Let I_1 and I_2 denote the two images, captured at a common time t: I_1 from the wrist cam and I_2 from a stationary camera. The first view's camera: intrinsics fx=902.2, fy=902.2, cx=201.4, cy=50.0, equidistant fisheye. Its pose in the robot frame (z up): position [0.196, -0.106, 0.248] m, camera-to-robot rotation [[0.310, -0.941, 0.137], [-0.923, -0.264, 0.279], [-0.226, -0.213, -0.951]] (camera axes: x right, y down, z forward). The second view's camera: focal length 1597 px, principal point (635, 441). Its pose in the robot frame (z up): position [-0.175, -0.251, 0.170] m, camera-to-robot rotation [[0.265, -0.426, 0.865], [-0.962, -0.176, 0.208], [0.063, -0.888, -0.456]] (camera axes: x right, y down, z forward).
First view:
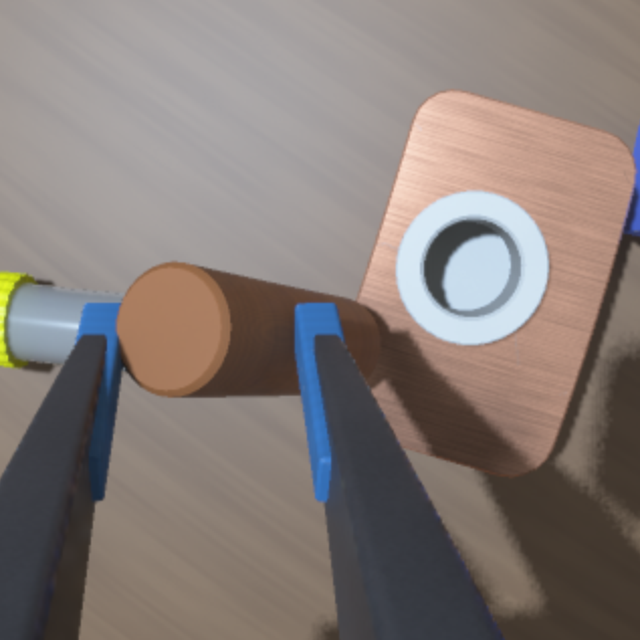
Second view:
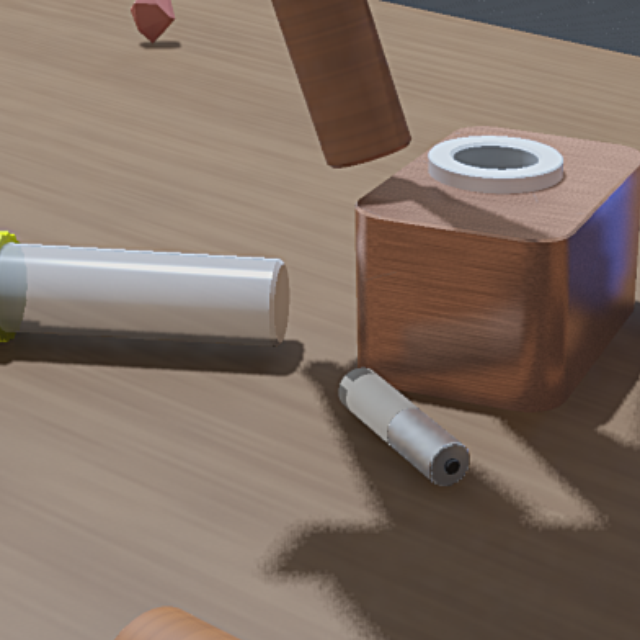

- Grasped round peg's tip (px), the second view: (371, 155)
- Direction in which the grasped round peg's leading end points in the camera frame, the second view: [0.27, 0.91, 0.33]
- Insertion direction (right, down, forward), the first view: [0.23, 0.21, 0.95]
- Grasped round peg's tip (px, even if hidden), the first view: (336, 345)
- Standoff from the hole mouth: 3.5 mm
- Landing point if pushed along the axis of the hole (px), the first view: (337, 343)

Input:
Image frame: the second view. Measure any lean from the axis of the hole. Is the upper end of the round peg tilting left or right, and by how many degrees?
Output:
Left, 18 degrees

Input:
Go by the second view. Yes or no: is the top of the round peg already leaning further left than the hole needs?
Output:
yes
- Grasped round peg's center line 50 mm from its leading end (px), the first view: (218, 334)

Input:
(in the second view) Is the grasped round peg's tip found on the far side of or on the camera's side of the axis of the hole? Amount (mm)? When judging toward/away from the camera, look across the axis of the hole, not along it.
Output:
Camera's side, 14.3 mm
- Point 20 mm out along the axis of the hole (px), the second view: (498, 76)
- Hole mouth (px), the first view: (472, 268)

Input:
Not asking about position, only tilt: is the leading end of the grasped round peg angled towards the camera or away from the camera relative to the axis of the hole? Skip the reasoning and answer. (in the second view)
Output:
Towards

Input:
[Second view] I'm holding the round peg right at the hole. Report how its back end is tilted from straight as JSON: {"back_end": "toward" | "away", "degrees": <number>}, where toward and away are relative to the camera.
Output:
{"back_end": "away", "degrees": 9}
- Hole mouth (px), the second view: (496, 155)
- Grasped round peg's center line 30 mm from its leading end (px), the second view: (330, 32)
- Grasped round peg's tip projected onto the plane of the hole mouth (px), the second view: (371, 169)

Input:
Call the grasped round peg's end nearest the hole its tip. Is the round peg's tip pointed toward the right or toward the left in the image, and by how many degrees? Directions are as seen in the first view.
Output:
Toward the right, 19°
